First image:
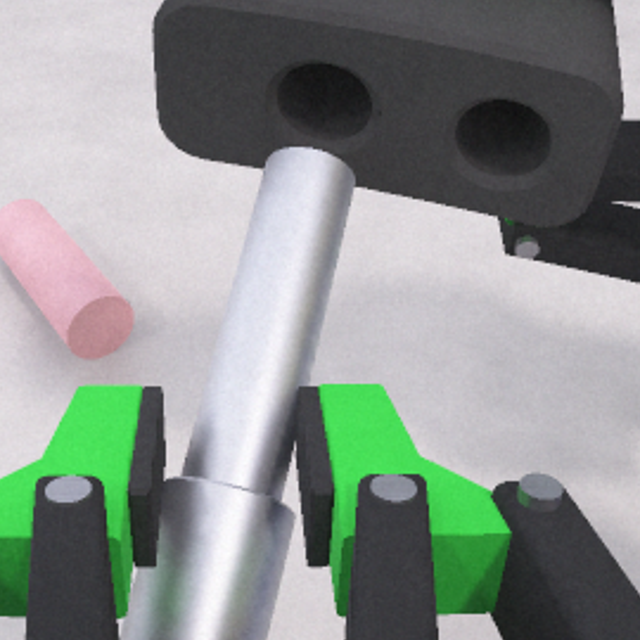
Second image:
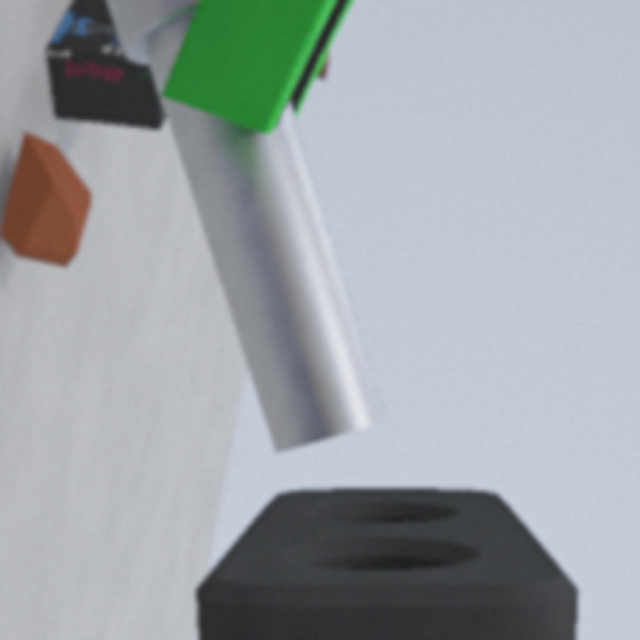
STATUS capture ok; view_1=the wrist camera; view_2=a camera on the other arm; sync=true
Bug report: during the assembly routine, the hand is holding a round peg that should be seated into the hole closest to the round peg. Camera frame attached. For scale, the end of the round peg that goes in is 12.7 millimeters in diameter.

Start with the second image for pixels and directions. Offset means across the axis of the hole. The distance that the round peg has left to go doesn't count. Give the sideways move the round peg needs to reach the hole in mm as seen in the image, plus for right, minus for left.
+5 mm
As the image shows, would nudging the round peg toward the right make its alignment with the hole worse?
No
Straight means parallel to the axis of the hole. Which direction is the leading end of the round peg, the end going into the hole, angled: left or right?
right
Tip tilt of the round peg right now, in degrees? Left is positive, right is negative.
-17°
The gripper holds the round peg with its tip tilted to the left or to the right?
The tip is tilted to the right.
